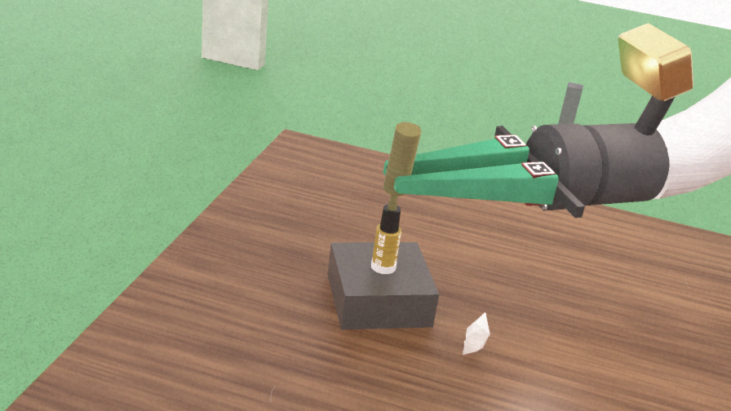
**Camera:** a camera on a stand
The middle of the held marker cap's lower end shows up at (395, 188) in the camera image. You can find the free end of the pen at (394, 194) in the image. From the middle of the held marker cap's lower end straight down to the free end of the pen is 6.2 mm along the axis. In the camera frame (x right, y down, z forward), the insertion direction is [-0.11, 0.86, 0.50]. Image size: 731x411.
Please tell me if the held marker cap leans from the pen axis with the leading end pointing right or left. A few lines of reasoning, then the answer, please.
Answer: Leading end at (395, 188)
30 mm back along its center line: (403, 151)
If it were straight, that would be at (401, 147)
The difference has a component of 2.8 px right
At about 1.59 px/mm, that's 2.8 / 1.59 = 1.8 mm
Its upper end leans asin(1.8 / 30) = 3° that way, so its leading end points left
Answer: left
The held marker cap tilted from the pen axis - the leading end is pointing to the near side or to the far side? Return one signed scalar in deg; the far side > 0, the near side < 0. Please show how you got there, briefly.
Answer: Leading end at (395, 188)
30 mm back along its center line: (403, 151)
If it were straight, that would be at (401, 147)
The difference has a component of 2.7 px to the near side
At about 0.69 px/mm, that's 2.7 / 0.69 = 3.9 mm
Its upper end leans asin(3.9 / 30) = 7° that way, so its leading end points to the far side
Answer: +7
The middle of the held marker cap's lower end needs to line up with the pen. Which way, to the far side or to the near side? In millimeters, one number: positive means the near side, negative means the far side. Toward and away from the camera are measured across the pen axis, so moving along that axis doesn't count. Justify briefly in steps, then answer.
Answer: Leading end at (395, 188), pen at (394, 194)
Gap along the axis ≈ 6.2 mm
Pushed straight on, it lands at (393, 197)
Its miss has a component of 2.5 px to the near side
Scale that way ≈ 0.74 px/mm
Offset = 2.5 / 0.74 = 3.4 mm
Answer: -3.4
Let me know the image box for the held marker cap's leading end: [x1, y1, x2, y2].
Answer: [383, 181, 407, 196]
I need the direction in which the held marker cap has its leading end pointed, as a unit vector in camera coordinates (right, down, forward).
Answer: [-0.16, 0.78, 0.61]
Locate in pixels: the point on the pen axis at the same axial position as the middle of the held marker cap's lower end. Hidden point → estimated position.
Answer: (395, 186)
